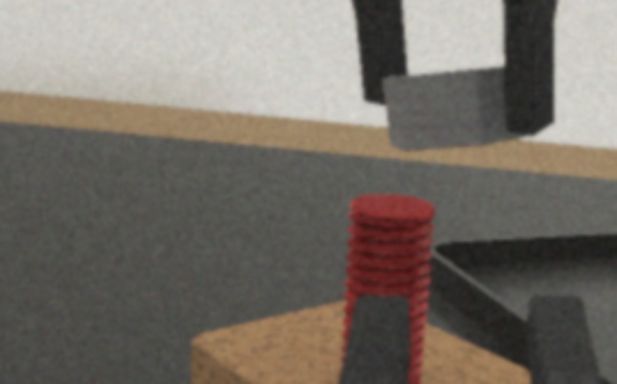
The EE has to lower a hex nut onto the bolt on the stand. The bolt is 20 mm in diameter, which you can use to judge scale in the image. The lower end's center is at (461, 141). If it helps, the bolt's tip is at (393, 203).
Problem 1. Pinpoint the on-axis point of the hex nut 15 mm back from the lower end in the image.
(455, 79)
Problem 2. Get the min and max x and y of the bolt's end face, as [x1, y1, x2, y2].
[352, 193, 432, 214]
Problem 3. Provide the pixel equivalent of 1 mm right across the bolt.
4.4
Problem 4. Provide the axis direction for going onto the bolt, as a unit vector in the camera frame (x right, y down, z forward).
[-0.09, 0.96, 0.26]
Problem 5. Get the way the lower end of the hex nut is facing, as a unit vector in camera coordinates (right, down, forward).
[0.10, 0.98, 0.17]
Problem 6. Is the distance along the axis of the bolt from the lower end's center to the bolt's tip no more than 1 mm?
no
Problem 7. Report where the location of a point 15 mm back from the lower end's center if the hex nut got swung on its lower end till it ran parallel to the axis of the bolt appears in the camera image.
(466, 79)
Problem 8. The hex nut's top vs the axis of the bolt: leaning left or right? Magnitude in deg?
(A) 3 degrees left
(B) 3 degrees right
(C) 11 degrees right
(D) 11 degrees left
D
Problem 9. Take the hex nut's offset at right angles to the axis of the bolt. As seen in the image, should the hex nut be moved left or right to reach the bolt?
Left
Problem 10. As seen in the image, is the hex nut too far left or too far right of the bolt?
Too far right
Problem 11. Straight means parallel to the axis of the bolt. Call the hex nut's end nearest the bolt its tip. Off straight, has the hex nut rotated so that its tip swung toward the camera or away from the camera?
Toward the camera
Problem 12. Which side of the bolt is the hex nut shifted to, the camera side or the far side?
The far side, 20.7 mm.
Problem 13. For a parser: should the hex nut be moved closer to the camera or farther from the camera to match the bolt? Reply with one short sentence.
It should be moved closer to the camera.
